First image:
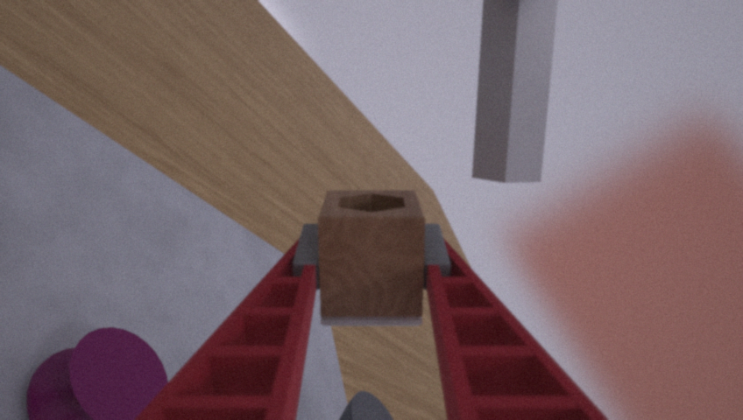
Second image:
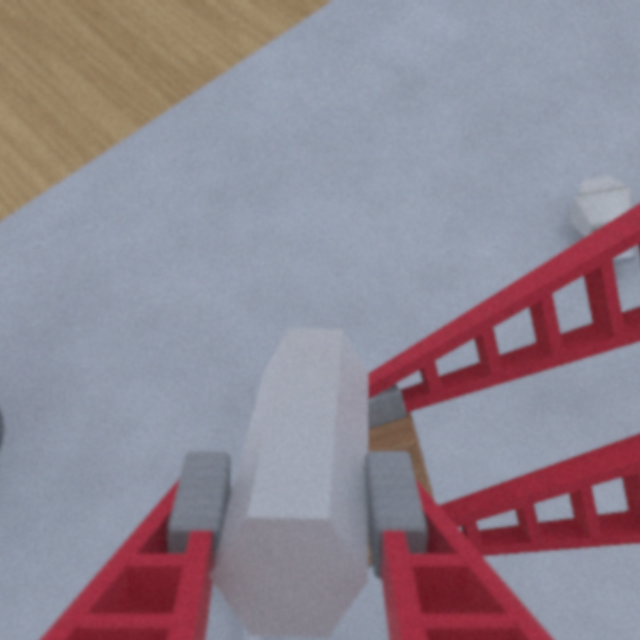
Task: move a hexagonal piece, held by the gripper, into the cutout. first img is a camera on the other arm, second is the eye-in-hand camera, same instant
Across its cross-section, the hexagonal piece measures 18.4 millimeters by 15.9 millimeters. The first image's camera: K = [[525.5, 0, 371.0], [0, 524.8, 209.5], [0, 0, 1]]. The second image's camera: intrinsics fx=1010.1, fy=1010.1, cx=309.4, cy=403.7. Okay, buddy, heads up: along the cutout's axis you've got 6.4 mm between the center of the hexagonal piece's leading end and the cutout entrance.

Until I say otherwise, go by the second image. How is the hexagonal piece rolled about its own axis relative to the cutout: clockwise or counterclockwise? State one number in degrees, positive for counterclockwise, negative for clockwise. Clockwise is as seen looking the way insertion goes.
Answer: -16

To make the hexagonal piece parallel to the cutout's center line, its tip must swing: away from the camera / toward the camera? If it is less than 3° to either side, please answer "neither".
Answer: neither

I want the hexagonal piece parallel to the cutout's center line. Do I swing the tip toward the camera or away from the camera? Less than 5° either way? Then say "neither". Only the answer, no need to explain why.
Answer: neither

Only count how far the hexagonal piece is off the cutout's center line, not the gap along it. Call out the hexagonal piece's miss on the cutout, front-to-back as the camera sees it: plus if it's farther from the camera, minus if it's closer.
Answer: -32.3 mm

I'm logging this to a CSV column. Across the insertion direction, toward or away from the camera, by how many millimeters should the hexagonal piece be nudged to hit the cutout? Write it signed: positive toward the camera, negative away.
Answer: -32.3

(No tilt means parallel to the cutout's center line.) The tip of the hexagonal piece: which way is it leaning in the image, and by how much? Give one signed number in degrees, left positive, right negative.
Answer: -2°

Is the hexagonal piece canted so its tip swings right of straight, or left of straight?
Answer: Right
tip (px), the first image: (506, 176)
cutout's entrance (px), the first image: (371, 202)
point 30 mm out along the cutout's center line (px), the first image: (371, 78)
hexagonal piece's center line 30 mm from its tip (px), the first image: (516, 49)
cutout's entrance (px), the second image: (364, 511)
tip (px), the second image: (315, 371)
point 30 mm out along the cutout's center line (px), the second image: (371, 598)
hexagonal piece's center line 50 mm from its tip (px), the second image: (298, 505)
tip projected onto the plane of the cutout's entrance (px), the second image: (315, 358)
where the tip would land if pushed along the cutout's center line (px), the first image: (504, 201)

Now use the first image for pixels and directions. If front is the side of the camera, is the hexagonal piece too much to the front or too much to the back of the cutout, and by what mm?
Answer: Too much to the back, 4.6 mm.

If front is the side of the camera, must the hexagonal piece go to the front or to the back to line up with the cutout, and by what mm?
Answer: To the front, 4.6 mm.

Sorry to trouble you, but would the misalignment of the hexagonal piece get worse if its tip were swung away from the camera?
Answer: No

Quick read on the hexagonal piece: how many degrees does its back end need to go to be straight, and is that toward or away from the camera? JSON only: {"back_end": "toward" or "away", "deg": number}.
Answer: {"back_end": "toward", "deg": 2}
